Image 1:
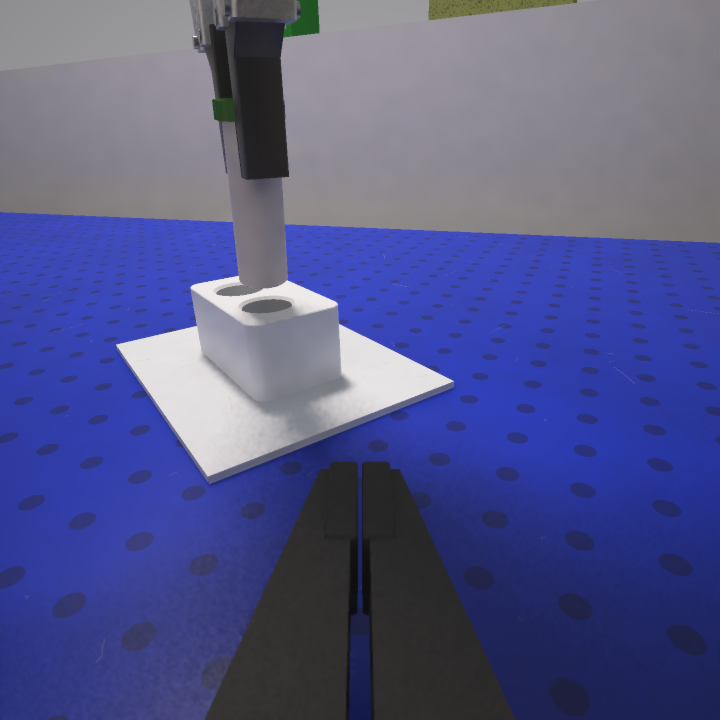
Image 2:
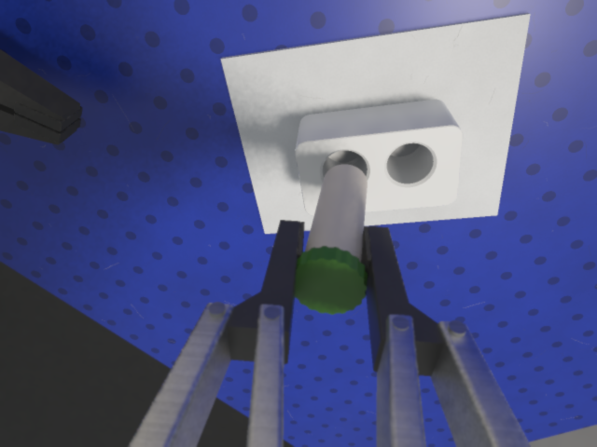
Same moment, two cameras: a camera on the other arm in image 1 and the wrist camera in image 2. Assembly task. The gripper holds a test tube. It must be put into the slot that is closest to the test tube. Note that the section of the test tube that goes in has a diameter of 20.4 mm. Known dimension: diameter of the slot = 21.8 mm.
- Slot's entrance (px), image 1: (266, 304)
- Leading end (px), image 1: (263, 280)
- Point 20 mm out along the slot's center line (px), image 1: (261, 258)
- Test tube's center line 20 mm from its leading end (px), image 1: (260, 234)
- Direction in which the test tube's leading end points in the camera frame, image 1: [-0.01, 0.86, 0.50]
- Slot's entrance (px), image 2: (344, 172)
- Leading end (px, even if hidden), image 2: (345, 182)
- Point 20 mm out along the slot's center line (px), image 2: (345, 194)
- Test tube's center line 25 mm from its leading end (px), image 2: (340, 213)
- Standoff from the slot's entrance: 10 mm
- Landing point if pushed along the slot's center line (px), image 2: (344, 171)
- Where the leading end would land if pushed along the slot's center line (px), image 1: (266, 304)

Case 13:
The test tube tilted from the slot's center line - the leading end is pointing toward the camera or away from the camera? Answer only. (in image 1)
Away

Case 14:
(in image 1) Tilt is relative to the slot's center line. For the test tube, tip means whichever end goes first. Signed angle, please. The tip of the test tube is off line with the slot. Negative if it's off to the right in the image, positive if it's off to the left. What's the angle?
2°

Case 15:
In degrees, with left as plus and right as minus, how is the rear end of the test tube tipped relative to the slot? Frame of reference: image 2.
+6°

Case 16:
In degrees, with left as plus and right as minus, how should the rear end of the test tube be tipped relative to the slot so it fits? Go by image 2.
-6°
